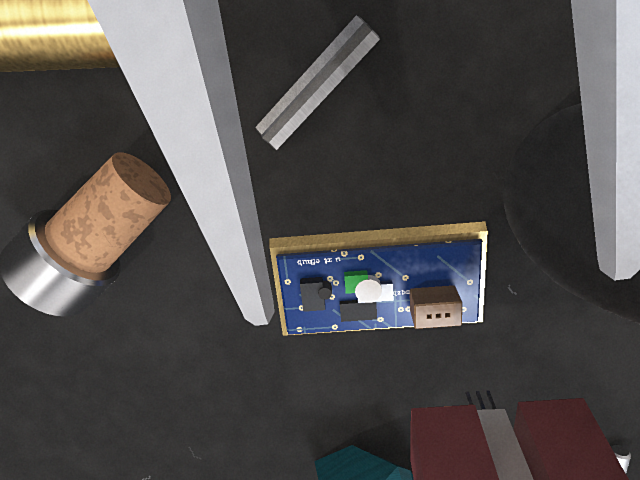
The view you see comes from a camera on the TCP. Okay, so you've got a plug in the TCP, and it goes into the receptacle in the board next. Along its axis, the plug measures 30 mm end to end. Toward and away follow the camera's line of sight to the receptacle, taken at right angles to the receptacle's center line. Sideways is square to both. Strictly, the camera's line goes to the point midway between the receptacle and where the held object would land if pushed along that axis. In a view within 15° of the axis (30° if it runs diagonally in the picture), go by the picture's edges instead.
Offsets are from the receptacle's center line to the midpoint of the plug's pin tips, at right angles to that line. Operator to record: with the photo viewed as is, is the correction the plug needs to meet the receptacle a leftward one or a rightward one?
Leftward

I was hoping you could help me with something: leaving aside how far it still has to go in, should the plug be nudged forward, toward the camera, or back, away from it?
forward

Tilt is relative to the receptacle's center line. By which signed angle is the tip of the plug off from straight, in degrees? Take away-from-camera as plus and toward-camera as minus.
+2°

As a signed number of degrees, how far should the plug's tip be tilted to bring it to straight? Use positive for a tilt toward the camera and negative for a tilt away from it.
+2°

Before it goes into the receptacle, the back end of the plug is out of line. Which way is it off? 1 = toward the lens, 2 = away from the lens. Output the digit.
1
